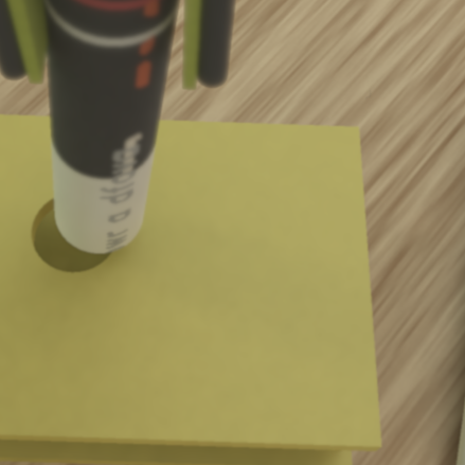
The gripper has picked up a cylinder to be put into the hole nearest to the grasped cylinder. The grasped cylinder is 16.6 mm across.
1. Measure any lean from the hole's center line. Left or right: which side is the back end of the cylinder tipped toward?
Right
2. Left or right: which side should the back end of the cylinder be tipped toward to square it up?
Left
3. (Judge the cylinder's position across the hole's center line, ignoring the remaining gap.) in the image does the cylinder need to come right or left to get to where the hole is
left
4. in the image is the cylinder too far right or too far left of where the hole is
too far right
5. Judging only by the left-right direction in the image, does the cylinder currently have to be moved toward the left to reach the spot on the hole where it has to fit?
Yes
